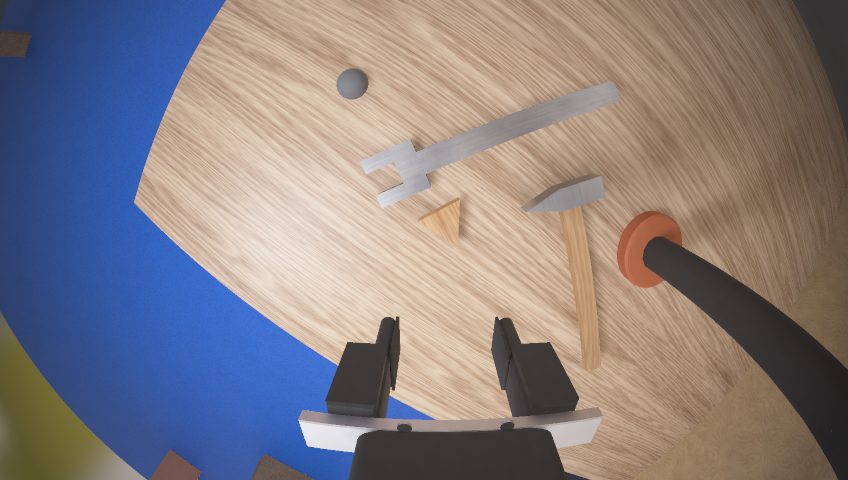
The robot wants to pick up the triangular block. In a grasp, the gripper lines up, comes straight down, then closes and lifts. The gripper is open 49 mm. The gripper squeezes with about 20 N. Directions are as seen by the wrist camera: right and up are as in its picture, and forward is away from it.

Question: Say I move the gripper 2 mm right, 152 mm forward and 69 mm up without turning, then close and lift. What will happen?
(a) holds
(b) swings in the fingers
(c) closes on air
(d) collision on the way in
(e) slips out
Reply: a

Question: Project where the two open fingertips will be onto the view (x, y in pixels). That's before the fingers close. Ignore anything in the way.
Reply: [412, 219] and [463, 220]
